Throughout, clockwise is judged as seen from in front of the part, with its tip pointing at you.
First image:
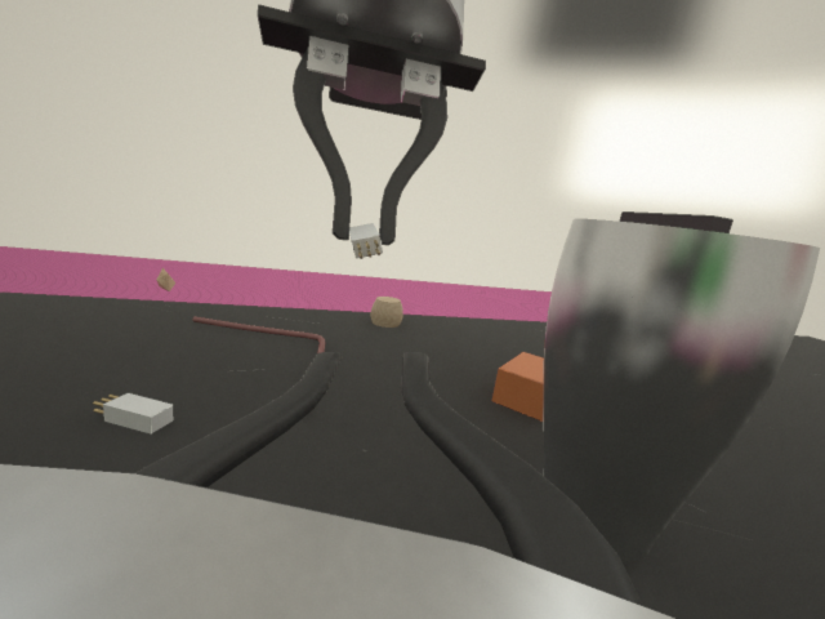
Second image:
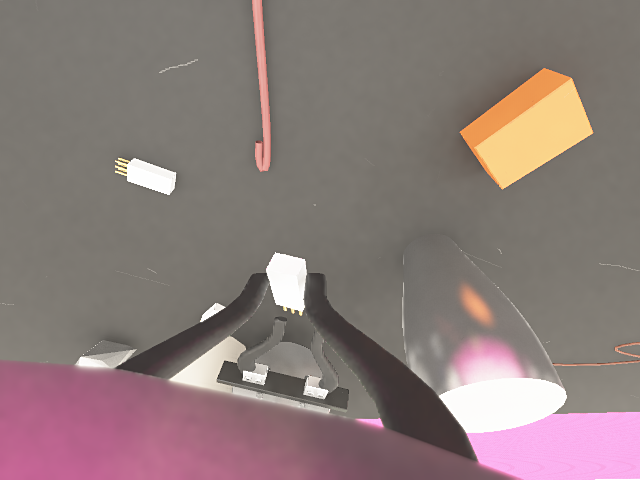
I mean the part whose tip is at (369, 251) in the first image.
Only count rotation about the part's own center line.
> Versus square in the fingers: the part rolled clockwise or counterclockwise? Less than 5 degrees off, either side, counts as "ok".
Counterclockwise
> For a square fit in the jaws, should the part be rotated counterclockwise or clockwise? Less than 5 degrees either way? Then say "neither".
Clockwise
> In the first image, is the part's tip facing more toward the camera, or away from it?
Toward
